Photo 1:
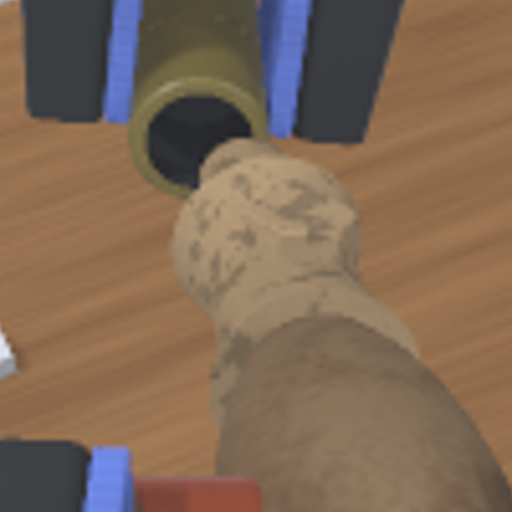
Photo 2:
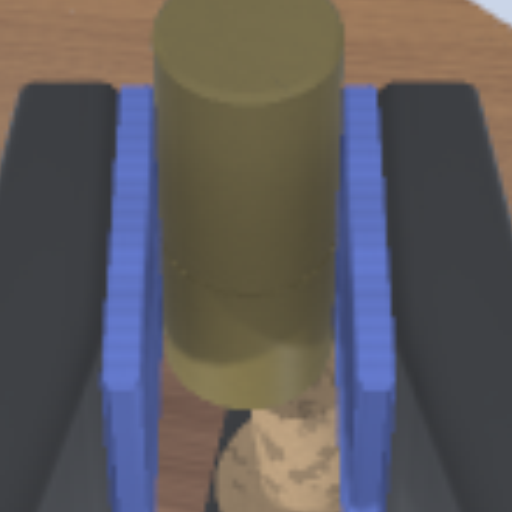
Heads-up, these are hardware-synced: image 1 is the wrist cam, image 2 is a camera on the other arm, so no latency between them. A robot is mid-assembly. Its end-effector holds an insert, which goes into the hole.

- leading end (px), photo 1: (245, 178)
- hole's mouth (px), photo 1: (199, 142)
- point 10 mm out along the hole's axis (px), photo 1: (202, 203)
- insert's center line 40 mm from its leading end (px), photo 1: (337, 446)
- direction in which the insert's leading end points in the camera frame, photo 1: [-0.18, -0.41, 0.89]
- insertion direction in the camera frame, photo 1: [-0.07, -0.47, 0.88]
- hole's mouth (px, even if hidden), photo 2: (248, 341)
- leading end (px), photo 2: (300, 375)
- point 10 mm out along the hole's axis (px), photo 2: (248, 426)
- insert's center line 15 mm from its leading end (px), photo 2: (318, 508)
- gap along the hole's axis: 4.6 mm
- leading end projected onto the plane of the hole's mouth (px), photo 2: (301, 335)
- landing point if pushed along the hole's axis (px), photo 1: (243, 151)

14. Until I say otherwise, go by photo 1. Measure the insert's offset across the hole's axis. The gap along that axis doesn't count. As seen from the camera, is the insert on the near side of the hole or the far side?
far

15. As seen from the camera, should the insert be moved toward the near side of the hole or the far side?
near

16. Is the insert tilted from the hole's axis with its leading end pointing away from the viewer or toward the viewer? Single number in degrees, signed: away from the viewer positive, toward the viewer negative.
3

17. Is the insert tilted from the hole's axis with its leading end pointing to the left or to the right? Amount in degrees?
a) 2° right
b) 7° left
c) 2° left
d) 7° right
b

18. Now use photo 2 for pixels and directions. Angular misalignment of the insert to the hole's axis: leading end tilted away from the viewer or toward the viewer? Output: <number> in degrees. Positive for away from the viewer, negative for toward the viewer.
4

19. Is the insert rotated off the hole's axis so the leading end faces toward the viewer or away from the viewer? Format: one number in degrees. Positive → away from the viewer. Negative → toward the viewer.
4

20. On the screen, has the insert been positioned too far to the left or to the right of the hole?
It has been positioned too far to the right.

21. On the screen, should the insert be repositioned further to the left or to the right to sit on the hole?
It should be repositioned further to the left.
